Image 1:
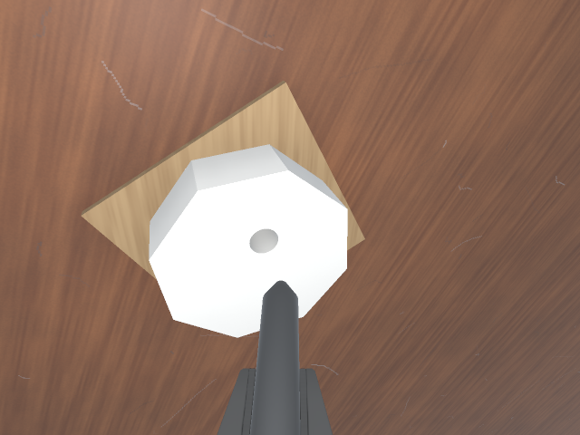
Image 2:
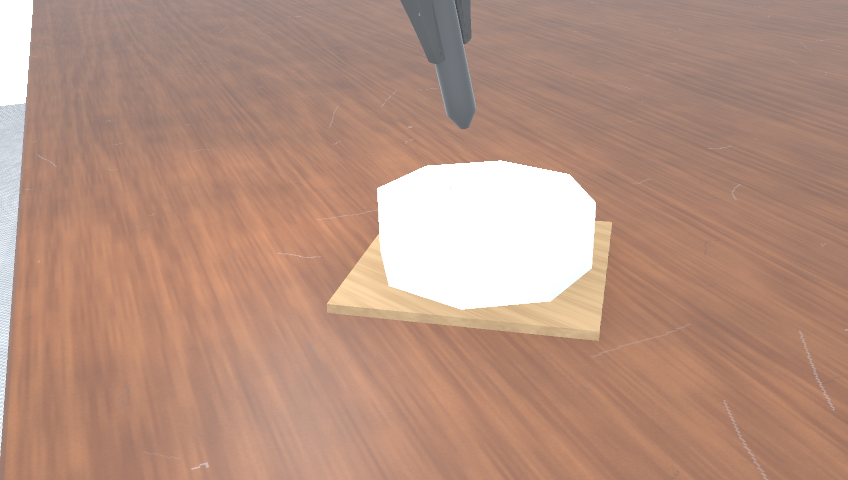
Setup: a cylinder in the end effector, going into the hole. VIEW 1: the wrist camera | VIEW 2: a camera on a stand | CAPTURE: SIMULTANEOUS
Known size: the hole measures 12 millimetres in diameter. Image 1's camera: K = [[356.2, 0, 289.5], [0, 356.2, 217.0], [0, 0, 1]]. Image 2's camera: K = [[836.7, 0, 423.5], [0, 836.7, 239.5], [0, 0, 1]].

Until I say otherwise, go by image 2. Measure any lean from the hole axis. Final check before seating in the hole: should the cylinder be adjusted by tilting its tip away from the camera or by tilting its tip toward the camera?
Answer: It should be adjusted by tilting its tip 15° toward the camera.

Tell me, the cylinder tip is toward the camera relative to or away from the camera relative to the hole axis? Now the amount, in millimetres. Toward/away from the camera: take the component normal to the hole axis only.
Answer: toward, 0.8 mm

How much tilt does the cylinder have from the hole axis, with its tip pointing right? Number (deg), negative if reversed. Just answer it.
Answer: 10

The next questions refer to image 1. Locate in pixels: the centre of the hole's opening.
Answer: [264, 241]

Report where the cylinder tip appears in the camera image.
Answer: [281, 285]

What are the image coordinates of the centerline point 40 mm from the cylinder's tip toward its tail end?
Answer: [276, 397]

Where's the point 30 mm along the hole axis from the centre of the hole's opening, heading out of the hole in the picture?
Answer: [285, 291]

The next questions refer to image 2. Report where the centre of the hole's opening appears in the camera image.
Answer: [464, 187]

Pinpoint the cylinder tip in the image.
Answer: [464, 126]

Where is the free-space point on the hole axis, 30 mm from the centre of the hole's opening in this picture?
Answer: [463, 114]

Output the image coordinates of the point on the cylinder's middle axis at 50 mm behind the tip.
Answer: [438, 6]

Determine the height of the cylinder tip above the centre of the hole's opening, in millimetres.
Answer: 25.6 mm

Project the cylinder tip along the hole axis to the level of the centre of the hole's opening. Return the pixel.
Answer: [464, 187]

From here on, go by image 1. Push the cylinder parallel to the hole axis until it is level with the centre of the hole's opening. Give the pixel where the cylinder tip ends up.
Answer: [263, 243]
